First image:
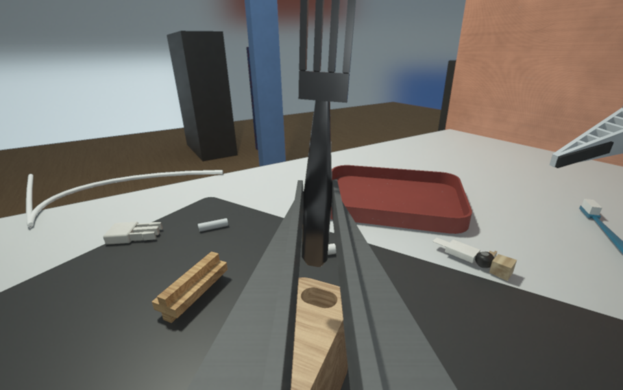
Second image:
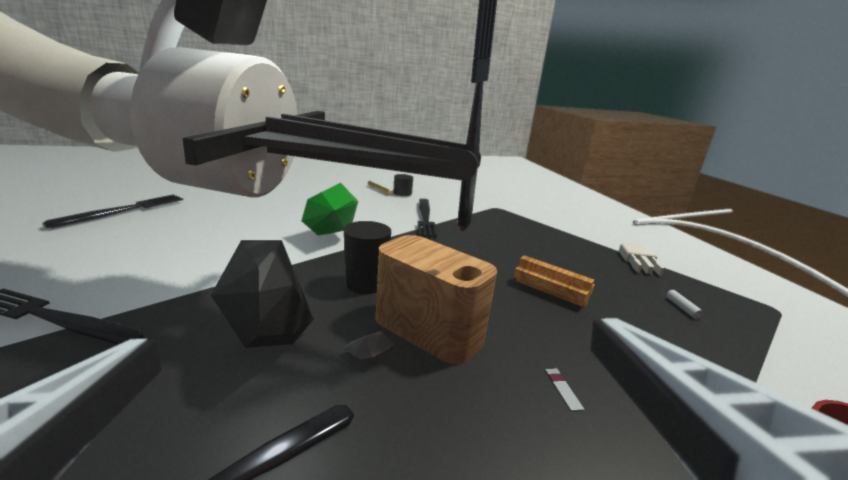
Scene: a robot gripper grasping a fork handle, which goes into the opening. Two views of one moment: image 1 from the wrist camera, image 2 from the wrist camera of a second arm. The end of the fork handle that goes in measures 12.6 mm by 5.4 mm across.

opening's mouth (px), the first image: [319, 297]
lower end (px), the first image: [314, 264]
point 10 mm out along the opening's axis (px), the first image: [318, 282]
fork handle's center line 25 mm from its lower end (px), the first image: [316, 219]
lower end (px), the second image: [463, 228]
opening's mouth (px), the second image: [467, 273]
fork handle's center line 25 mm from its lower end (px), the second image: [468, 185]
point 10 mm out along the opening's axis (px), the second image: [469, 257]
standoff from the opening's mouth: 25.8 mm
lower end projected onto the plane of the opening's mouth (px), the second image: [457, 269]
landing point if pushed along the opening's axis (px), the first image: [314, 305]

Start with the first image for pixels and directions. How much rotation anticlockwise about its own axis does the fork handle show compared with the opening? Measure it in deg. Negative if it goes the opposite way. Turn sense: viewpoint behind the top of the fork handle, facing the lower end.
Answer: 11.3

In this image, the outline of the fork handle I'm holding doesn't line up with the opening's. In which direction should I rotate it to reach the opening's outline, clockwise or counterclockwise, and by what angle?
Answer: Clockwise, 11.3°.

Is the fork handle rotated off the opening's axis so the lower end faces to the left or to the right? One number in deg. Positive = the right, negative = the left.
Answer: -3.2

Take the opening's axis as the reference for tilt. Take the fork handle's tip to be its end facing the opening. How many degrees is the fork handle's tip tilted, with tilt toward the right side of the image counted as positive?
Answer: -3.2°

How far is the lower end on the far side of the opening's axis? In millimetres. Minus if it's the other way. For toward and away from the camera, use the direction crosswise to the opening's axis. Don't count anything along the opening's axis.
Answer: -5.8

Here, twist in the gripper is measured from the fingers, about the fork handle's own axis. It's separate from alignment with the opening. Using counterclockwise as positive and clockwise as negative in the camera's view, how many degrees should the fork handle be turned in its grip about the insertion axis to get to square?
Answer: +12.5°

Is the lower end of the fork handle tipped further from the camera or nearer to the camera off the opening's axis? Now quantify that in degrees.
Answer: further, 1.2 degrees
